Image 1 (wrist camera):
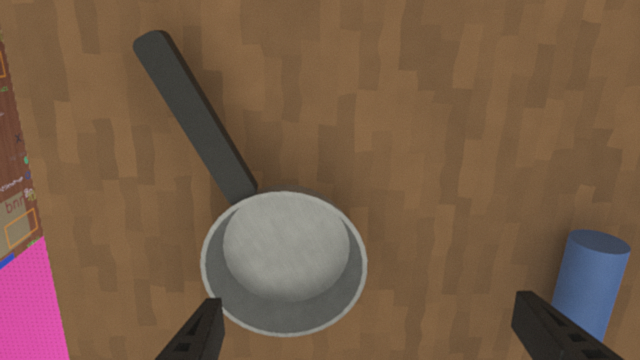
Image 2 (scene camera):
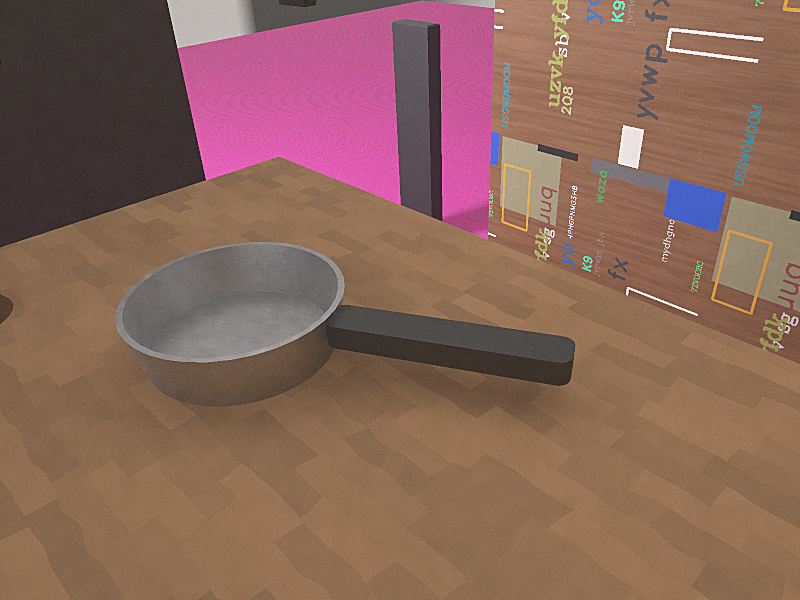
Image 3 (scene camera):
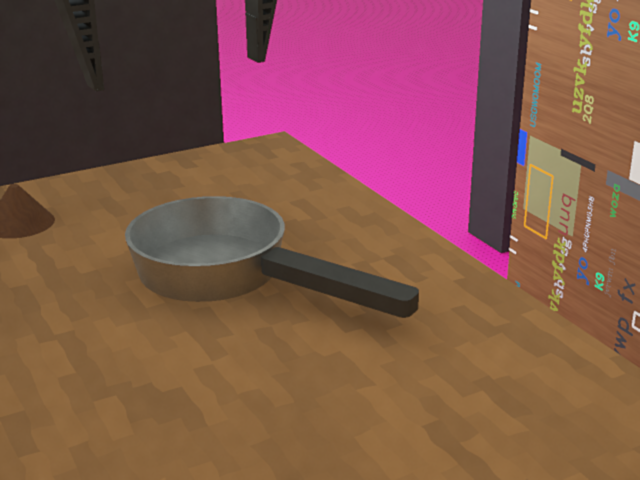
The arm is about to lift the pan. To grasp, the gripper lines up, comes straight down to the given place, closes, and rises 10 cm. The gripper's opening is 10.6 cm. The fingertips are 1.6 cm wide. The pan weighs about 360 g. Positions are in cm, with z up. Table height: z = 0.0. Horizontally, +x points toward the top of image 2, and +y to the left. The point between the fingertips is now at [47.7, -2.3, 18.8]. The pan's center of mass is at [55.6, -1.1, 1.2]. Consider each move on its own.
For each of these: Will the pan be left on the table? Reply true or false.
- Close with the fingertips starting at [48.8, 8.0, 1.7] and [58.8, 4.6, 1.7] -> true
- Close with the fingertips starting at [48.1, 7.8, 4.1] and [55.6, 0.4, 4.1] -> true
